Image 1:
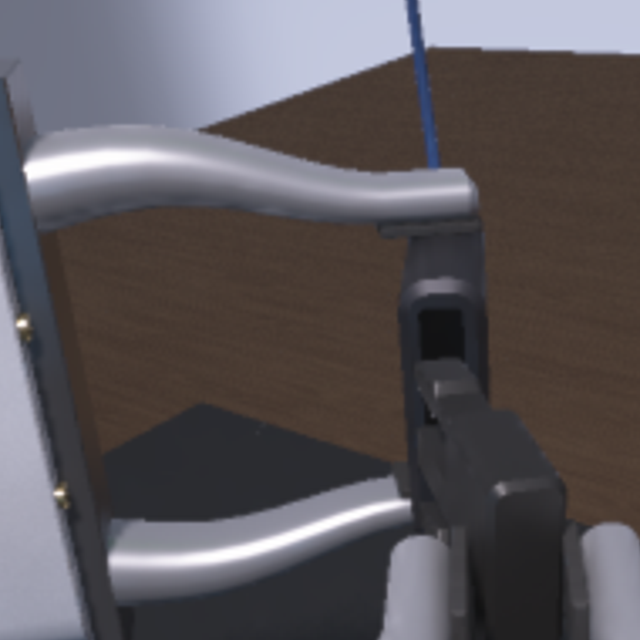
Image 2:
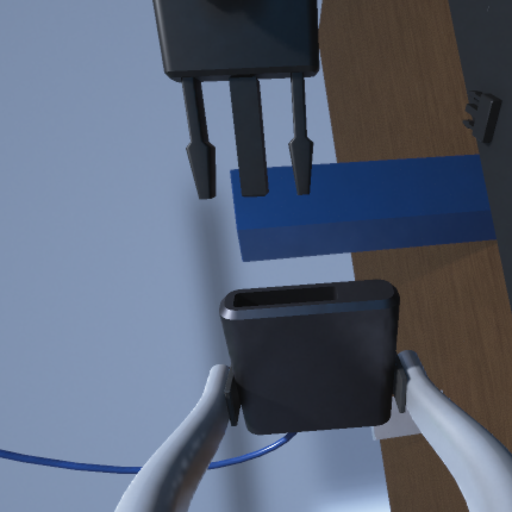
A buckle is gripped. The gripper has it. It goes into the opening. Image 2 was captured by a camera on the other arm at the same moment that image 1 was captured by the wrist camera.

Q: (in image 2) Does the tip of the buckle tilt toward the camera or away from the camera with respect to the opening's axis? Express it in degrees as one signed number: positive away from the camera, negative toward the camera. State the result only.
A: -14
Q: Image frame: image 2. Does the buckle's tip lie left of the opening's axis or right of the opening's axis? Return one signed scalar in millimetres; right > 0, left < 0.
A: -4.5
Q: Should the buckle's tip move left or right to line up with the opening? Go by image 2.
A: Right
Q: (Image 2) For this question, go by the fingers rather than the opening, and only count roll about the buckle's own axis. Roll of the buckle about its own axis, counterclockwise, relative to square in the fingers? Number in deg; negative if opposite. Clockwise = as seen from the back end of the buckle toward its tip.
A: -4
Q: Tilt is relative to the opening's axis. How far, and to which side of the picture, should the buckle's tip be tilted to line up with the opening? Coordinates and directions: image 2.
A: 2° to the right
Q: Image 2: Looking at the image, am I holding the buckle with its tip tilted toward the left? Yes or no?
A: Yes
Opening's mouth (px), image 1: (444, 390)
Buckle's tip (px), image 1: (439, 441)
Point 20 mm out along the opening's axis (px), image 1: (442, 439)
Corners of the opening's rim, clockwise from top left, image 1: (417, 308), (463, 307), (470, 466), (427, 468)
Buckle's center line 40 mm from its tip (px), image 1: (512, 577)
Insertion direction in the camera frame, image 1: [-0.05, -0.48, 0.88]
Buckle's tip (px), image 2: (255, 195)
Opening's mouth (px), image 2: (285, 296)
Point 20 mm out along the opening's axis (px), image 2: (278, 231)
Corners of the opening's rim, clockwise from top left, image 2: (235, 293), (336, 285), (338, 299), (232, 307)
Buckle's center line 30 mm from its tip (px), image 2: (241, 51)
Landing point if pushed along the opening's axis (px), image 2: (270, 297)
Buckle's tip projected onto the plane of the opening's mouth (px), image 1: (442, 366)
